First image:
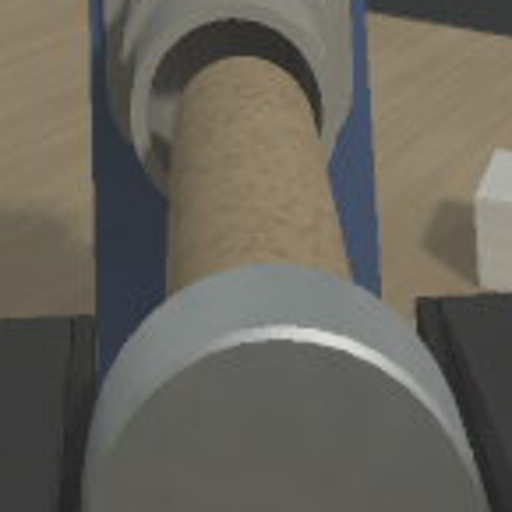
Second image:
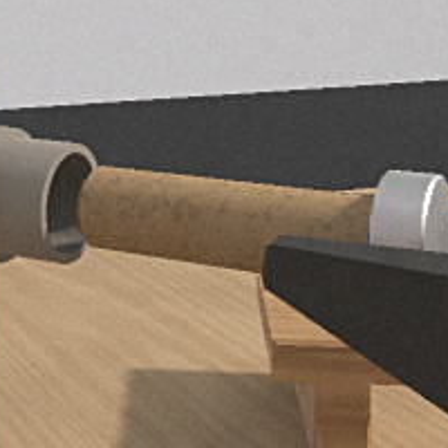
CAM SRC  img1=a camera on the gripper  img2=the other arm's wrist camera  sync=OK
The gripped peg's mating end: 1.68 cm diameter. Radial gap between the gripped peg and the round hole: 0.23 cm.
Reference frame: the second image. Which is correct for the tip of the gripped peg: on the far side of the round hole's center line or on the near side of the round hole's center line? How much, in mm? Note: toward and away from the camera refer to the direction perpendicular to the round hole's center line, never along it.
far side, 0.9 mm

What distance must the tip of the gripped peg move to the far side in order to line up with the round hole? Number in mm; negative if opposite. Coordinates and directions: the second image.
-0.9

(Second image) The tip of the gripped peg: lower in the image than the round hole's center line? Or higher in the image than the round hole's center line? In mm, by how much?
higher, 0.1 mm

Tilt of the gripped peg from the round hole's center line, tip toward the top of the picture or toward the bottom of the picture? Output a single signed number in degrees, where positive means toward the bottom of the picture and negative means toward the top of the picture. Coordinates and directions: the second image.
0

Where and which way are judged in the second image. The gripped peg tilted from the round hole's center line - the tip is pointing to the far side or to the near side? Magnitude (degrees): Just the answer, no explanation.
0°
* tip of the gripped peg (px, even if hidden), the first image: (243, 128)
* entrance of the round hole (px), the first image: (234, 112)
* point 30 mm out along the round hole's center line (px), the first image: (243, 228)
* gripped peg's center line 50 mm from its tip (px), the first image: (266, 373)
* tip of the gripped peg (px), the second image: (92, 205)
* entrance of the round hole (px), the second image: (72, 203)
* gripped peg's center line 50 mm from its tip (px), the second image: (322, 236)
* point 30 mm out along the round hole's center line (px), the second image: (201, 220)
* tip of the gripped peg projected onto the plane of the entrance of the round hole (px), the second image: (74, 203)
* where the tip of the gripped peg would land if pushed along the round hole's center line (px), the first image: (241, 113)

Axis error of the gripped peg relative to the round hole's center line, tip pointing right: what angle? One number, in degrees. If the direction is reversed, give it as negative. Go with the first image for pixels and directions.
0
